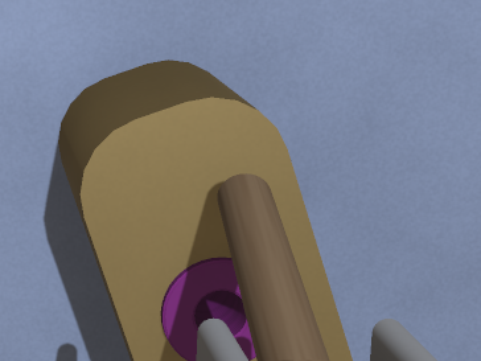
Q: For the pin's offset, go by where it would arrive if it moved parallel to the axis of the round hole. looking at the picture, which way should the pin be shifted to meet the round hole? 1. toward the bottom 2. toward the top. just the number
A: 1

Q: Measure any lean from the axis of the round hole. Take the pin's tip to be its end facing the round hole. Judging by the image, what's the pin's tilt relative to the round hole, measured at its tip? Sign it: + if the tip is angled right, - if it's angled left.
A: 6.4°

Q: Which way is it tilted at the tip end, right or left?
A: right

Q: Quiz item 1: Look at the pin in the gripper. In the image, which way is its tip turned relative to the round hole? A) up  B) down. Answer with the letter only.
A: A

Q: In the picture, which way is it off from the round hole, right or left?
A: right

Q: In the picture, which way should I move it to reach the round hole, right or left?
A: left
